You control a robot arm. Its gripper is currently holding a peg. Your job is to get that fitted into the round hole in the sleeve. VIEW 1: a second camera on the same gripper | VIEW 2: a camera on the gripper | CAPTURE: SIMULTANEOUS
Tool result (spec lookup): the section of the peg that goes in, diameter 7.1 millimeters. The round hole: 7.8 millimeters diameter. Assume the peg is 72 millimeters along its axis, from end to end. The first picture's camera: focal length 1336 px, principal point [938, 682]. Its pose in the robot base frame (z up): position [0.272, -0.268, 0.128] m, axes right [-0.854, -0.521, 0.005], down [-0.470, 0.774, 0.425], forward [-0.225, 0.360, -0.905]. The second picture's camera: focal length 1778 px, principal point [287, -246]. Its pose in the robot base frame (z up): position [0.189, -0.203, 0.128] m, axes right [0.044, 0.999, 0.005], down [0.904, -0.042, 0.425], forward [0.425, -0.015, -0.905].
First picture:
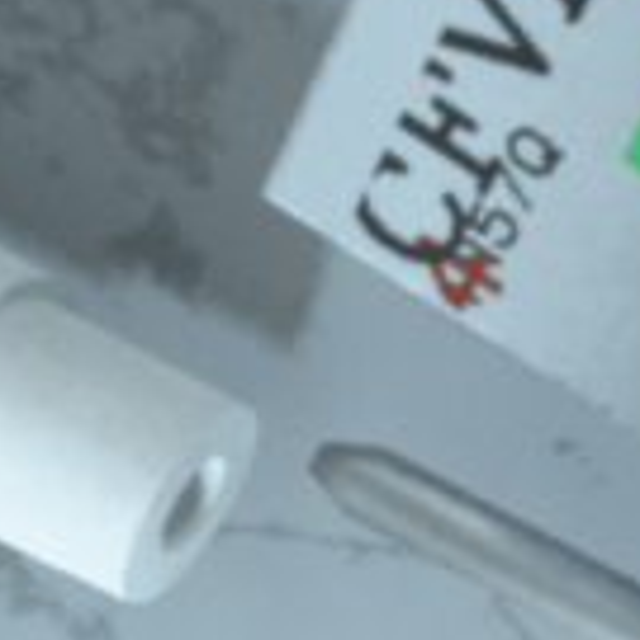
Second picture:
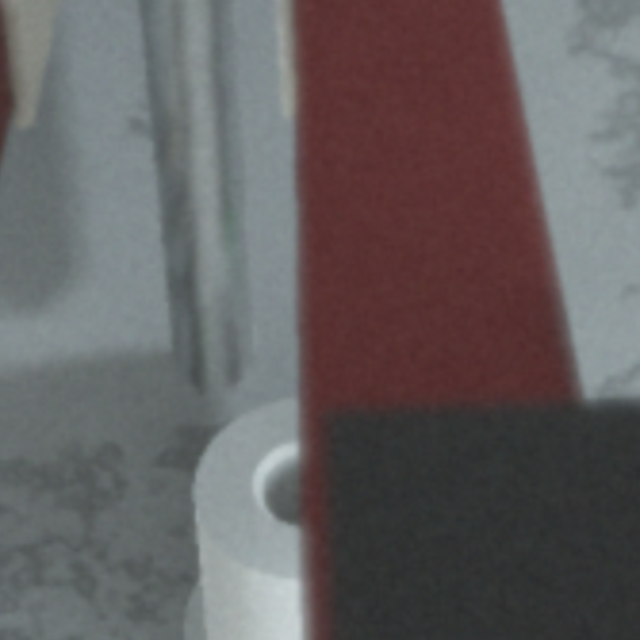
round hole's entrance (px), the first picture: [193, 505]
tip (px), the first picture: [318, 457]
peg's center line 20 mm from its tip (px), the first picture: [531, 569]
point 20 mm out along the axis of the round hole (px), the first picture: [416, 618]
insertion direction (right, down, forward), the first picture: [-0.85, -0.47, -0.22]
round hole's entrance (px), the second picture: [307, 483]
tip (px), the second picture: [217, 388]
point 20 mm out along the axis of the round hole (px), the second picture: [297, 298]
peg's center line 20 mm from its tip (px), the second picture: [202, 199]
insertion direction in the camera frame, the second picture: [0.04, 0.90, 0.42]
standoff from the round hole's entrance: 6.3 mm
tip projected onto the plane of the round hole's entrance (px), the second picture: [222, 444]
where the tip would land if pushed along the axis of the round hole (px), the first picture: [247, 419]

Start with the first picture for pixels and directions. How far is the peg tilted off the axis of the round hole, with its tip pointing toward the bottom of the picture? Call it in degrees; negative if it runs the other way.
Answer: 0

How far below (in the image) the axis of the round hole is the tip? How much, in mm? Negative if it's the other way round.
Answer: -8.6
